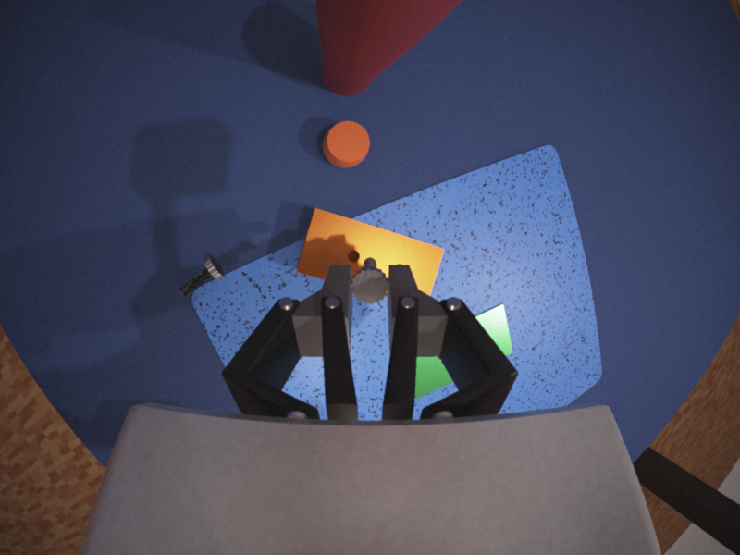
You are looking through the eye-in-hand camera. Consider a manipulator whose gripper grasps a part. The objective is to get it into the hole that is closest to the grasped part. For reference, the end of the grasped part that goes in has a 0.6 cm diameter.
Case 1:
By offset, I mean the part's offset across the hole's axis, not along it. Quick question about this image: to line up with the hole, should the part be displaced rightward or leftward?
It should be displaced leftward.

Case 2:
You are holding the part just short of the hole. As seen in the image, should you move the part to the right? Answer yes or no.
No

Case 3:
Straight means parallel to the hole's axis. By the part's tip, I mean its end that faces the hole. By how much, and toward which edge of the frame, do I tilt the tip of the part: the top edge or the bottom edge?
13° toward the bottom edge

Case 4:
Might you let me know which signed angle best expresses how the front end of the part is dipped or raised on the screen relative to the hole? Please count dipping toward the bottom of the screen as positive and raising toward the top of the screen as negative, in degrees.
-13°

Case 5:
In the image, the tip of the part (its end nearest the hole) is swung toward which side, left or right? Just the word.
right
